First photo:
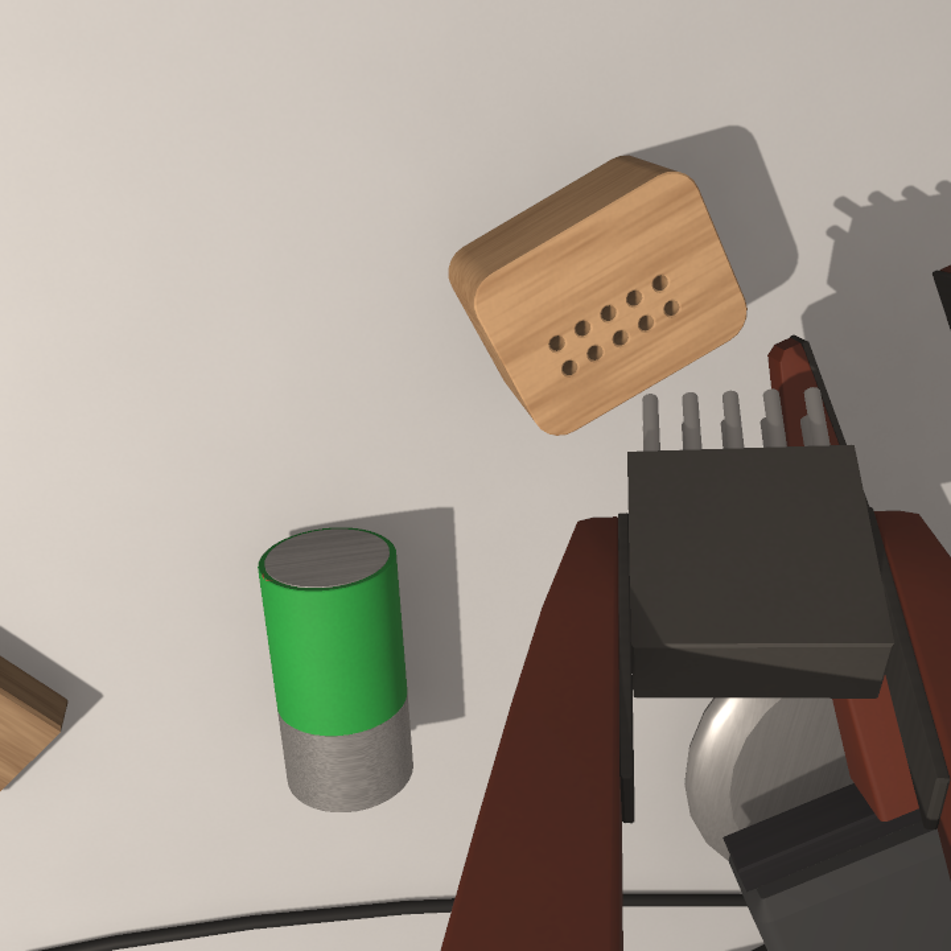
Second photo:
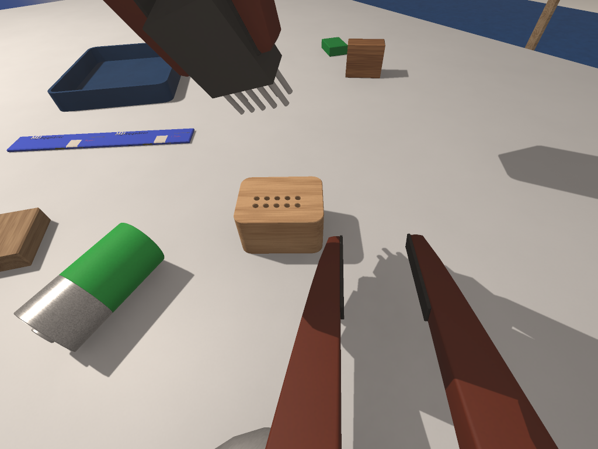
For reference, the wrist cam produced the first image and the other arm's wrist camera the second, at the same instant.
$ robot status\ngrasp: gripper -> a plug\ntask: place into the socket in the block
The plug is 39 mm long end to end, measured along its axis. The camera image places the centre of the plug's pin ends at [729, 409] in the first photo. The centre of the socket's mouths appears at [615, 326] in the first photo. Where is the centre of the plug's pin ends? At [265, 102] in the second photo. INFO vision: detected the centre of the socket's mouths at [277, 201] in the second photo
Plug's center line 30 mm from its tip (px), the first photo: [749, 602]
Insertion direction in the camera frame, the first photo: [-0.20, -0.38, 0.90]
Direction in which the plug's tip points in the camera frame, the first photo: [0.08, -0.76, 0.64]
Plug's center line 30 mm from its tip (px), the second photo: [205, 28]
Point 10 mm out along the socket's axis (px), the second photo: [275, 185]
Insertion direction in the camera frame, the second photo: [0.03, 0.66, 0.75]
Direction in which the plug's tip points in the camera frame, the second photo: [0.47, 0.35, 0.81]
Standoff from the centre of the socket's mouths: 48 mm
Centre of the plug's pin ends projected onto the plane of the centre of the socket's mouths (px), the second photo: [277, 199]
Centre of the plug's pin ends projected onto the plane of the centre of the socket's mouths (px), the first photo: [611, 317]
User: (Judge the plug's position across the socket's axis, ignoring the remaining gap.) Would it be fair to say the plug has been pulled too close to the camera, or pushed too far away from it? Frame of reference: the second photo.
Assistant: pushed
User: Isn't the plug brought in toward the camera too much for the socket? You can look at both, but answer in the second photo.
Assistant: No
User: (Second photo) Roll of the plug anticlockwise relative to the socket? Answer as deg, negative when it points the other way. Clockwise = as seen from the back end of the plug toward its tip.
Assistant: -19
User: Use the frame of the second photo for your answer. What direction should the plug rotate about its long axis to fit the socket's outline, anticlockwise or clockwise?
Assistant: Anticlockwise
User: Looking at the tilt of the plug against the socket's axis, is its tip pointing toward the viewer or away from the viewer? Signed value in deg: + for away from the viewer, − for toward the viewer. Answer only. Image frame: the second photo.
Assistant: 14
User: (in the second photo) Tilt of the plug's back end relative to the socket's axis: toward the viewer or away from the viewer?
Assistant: Toward
